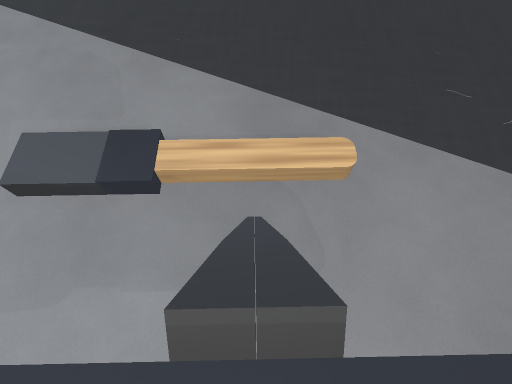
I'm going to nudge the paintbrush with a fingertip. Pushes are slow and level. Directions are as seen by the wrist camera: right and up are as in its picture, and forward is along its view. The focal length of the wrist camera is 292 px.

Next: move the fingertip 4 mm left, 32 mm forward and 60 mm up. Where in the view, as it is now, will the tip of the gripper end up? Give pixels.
[247, 113]

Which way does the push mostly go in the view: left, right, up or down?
up

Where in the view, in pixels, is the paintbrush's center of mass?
[167, 161]

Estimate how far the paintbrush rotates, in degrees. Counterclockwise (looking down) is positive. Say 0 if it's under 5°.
28
